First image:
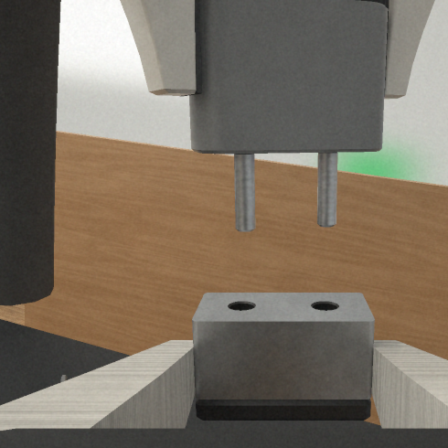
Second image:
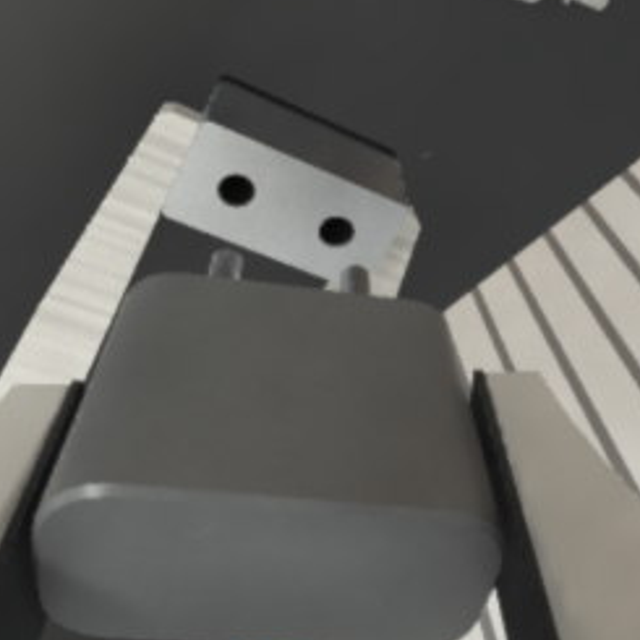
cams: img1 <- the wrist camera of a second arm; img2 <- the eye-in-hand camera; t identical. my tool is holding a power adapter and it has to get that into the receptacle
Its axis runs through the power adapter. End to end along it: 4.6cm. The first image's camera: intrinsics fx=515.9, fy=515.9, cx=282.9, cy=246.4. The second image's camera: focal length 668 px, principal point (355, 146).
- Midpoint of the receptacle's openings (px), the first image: (283, 305)
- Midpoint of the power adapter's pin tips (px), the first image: (286, 228)
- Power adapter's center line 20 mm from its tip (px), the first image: (287, 136)
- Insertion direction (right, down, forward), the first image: [0.00, 0.97, 0.22]
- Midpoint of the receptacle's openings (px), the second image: (287, 211)
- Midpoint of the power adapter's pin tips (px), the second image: (291, 267)
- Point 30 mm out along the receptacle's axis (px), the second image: (277, 329)
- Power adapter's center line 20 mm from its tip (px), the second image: (285, 365)
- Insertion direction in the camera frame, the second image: [-0.05, -0.43, 0.90]
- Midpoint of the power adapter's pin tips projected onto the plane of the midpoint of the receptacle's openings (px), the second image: (295, 206)
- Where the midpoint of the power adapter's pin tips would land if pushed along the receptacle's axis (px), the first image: (286, 303)

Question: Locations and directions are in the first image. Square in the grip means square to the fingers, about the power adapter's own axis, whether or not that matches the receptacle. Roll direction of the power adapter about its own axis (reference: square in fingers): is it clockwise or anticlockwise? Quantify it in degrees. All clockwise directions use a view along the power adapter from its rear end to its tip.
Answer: Clockwise, 10°

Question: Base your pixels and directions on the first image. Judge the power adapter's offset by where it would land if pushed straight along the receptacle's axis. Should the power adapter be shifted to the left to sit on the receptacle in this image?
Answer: Yes

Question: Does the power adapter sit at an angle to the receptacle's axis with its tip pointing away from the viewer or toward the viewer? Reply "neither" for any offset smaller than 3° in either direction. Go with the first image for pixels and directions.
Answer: neither

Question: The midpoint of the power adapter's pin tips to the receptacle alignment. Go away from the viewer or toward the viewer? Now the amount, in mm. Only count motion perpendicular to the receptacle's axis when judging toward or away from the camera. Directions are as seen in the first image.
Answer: Toward, 1.7 mm

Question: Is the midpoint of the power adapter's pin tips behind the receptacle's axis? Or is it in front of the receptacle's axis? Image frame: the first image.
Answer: Behind

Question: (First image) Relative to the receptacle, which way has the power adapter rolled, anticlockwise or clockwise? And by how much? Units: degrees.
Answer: Anticlockwise, 17°

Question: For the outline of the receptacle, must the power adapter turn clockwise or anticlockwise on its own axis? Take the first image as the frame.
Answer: Clockwise
